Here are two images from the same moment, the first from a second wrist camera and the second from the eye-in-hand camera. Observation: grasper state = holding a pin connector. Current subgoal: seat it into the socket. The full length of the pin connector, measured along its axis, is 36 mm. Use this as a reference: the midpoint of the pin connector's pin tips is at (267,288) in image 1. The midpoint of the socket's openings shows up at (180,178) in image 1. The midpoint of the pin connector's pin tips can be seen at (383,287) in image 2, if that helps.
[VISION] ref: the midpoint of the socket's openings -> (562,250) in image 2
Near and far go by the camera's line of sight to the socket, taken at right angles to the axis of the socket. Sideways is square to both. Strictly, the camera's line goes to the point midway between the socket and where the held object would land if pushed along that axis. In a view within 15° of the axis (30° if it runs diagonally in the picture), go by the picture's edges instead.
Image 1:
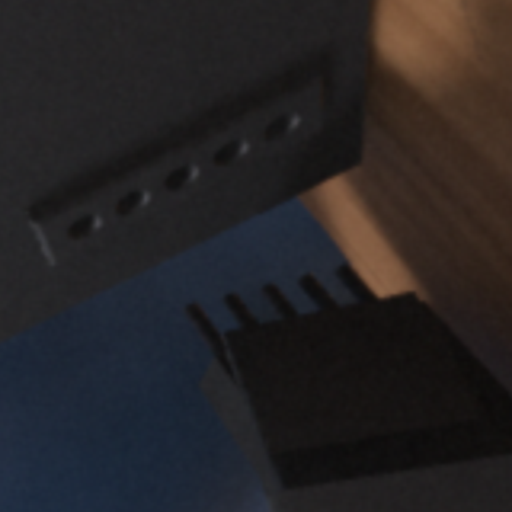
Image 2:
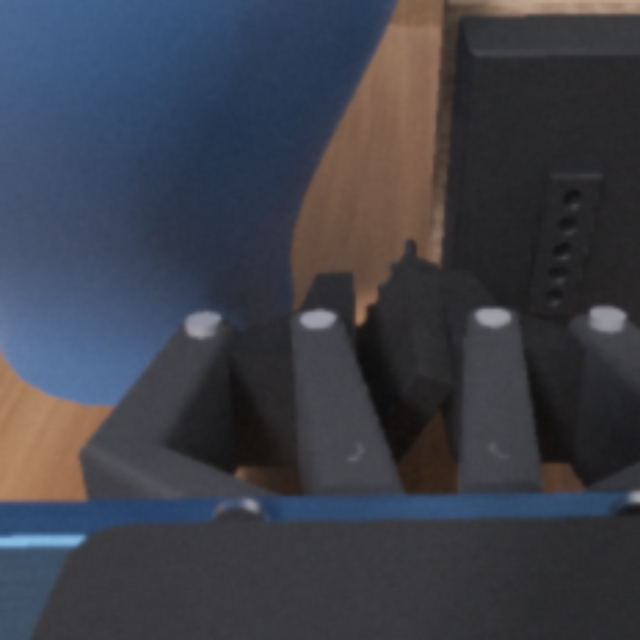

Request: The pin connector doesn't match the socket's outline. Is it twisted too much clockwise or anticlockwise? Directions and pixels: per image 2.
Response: clockwise
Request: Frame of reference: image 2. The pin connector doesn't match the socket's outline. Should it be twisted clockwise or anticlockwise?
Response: anticlockwise
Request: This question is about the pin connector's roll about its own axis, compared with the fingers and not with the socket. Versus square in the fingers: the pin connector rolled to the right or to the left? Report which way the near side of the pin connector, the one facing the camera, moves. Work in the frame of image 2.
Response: right
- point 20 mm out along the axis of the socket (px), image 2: (590,326)
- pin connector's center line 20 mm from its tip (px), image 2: (388,365)
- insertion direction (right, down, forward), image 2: [-0.01, -0.65, 0.76]
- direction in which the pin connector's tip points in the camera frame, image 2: [-0.01, -0.65, 0.76]
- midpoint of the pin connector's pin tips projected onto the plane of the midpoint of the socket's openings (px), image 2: (383,286)
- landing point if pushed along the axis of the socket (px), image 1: (266,287)
